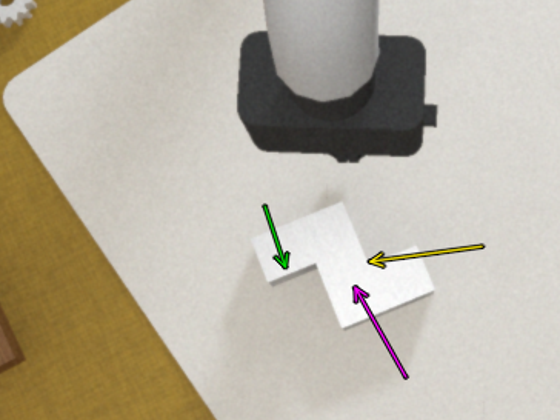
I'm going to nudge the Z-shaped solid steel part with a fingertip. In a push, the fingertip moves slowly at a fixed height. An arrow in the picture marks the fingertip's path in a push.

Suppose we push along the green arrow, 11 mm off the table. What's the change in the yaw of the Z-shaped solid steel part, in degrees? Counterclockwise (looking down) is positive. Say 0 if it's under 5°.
20
